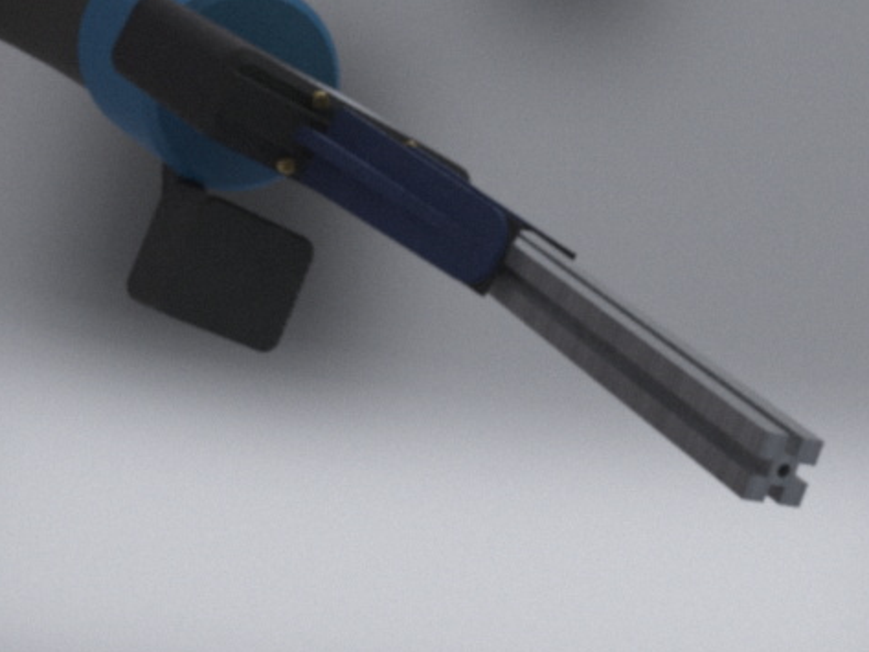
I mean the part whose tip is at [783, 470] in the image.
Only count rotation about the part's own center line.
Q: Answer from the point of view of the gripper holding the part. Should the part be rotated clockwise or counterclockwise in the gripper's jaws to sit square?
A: Counterclockwise
